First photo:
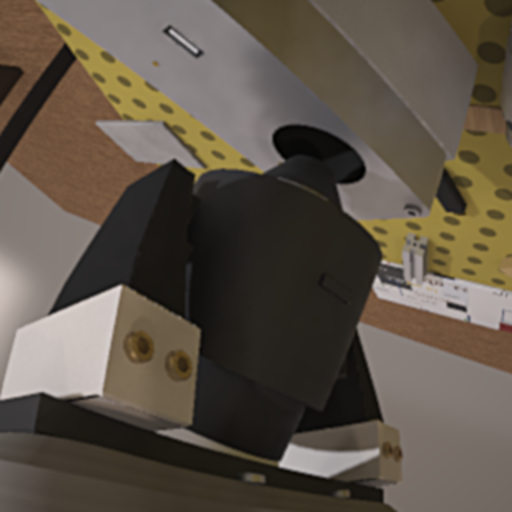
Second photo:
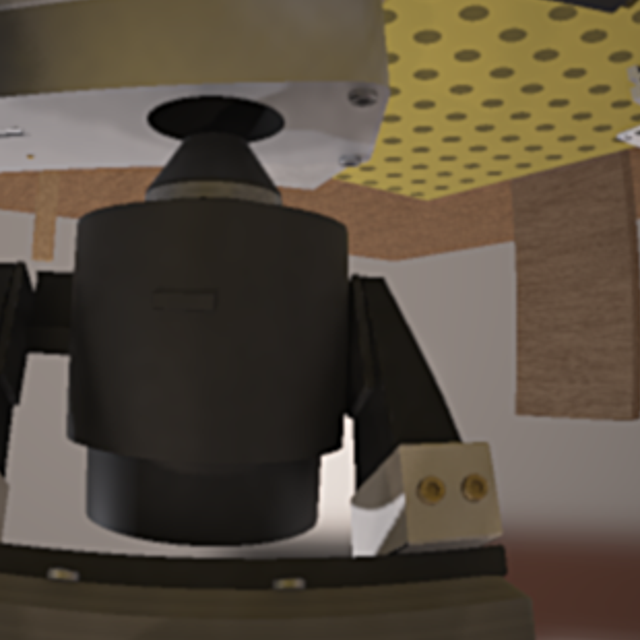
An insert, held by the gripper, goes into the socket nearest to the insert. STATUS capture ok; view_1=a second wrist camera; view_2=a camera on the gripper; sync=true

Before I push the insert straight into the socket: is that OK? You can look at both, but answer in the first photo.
Yes. It's lined up and straight, so slide it straight in.
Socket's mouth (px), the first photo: (318, 156)
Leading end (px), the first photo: (312, 169)
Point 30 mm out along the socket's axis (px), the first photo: (280, 241)
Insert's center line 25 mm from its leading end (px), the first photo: (280, 241)
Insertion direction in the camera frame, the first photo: [0.41, -0.87, 0.28]
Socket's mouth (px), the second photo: (215, 122)
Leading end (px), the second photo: (215, 143)
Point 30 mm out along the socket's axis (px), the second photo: (211, 254)
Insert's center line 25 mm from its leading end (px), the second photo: (211, 254)
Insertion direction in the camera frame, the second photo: [0.04, -0.99, 0.14]
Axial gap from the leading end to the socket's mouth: 0.5 cm
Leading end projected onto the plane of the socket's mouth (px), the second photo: (215, 122)
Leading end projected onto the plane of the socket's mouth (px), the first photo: (318, 156)
